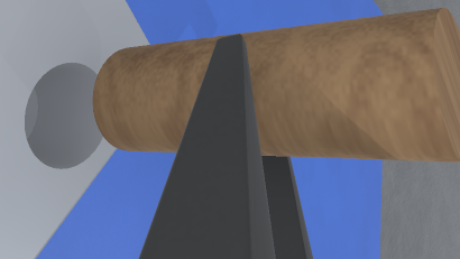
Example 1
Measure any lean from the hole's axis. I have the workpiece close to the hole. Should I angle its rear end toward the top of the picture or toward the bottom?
Bottom

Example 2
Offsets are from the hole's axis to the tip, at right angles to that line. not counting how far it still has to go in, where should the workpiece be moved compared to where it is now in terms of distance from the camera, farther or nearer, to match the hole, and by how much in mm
nearer, 5.9 mm

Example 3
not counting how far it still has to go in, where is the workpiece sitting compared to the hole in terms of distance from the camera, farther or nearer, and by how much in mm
farther, 5.9 mm

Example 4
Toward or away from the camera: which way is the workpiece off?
Away from the camera

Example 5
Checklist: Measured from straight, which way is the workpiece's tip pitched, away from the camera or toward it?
The tip is pitched 2° away from the camera.

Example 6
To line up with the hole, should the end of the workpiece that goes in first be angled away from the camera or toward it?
toward

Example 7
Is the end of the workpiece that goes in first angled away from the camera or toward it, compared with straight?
away

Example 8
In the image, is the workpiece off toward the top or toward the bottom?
Top

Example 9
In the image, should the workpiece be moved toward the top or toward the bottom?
Bottom
